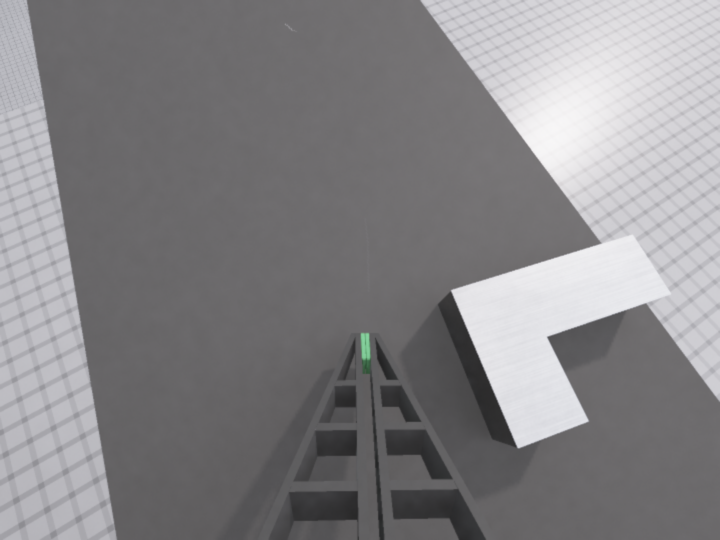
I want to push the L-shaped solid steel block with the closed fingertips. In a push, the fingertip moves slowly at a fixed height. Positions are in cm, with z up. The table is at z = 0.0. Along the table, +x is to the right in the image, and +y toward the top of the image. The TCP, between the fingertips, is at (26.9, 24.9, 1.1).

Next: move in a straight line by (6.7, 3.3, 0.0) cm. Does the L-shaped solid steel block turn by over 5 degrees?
Yes.
